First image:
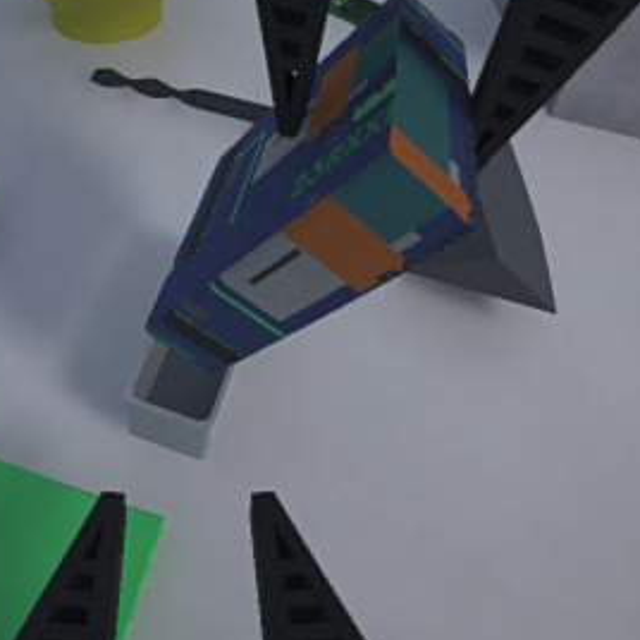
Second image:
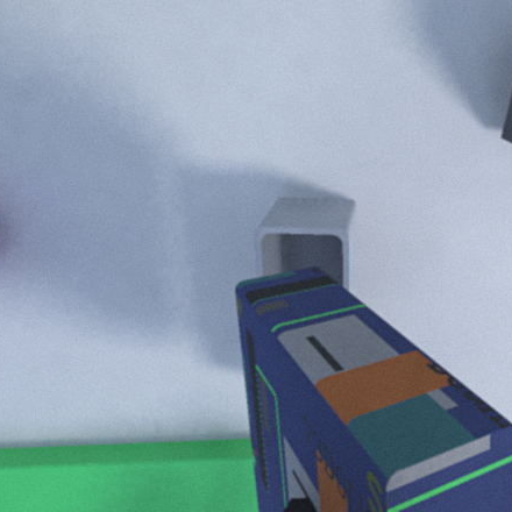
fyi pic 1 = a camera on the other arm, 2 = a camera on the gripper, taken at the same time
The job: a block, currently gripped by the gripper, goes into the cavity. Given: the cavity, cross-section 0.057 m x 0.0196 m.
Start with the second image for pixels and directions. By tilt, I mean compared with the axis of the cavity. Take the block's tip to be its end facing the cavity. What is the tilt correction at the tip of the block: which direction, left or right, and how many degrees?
Right, 27°
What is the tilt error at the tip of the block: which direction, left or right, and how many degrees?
Left, 27°
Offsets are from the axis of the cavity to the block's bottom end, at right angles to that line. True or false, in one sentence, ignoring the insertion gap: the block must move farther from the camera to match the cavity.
True, it must move farther from the camera.
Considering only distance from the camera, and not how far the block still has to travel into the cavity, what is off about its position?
It is too close to the camera
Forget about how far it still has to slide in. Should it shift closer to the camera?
No
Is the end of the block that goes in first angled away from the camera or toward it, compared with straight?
away
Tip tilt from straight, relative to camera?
14° away from the camera.
